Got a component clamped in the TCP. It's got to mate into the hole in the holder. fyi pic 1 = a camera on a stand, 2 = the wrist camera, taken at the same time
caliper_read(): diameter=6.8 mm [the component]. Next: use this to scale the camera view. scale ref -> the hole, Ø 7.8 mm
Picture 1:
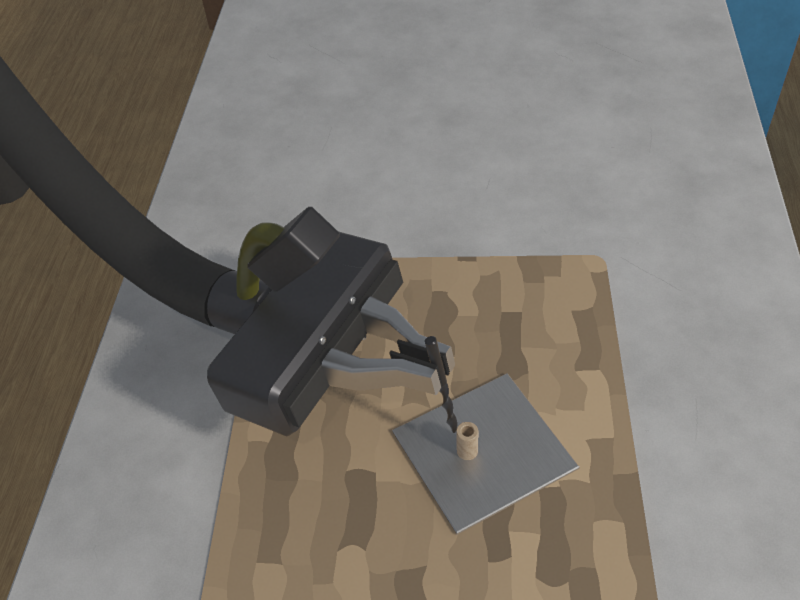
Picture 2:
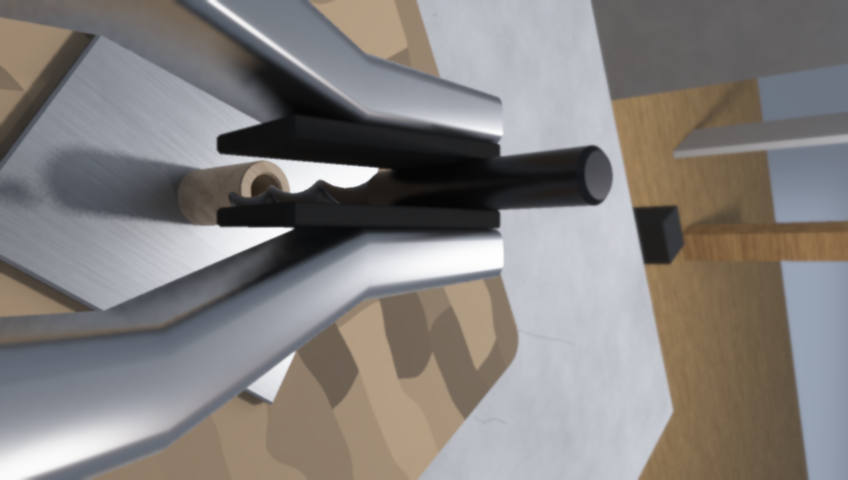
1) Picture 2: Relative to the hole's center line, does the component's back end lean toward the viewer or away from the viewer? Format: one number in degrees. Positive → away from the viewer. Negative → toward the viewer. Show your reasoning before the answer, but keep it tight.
If it were straight, the component would be seen about 35° from end-on
It's seen about 26° from end-on
Its back end leans 35 - 26 = 9° toward the viewer, so its leading end points away from the viewer
Answer: -9
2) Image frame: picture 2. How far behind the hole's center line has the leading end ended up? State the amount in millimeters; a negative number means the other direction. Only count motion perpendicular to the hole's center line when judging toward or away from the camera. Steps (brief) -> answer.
Picture 2: leading end at (239, 205), hole at (266, 191)
Picture 1: leading end at (453, 428), hole at (467, 430)
Let g be the gap along the axis, d the offset away from picture 2's camera, and s the offset downward in picture 2
s ≈ 2.4 mm
In picture 2 it looks -5.8 mm out along the axis: 0.6 g + 0.8 d - 0.01 s = -5.8
In picture 1 it looks 1.2 mm out along the axis: 0.52 g - 0.29 d - 0.8 s = 1.2
Solving: g = 1.4 mm, d = -8.3 mm
Answer: -8.3
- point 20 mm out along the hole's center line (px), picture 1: (467, 413)
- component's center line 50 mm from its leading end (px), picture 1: (440, 380)
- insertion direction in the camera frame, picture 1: [0.06, 0.65, 0.76]
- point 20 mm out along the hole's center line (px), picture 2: (328, 185)
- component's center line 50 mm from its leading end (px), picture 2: (389, 192)
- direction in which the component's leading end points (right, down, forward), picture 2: [-0.67, 0.00, 0.74]
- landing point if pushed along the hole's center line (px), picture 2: (235, 205)
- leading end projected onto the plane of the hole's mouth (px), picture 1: (453, 429)
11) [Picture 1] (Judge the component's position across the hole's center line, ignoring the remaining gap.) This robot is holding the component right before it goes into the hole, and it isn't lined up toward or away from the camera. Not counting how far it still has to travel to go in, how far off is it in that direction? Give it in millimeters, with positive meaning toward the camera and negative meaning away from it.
-0.7 mm
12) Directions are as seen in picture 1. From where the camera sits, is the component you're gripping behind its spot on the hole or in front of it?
Behind
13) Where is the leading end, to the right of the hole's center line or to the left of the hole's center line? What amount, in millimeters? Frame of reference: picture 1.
left, 8.6 mm
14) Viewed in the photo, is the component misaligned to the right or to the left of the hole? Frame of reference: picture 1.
Left
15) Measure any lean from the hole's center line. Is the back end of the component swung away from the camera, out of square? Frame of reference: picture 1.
Yes
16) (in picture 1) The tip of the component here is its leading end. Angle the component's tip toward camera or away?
away
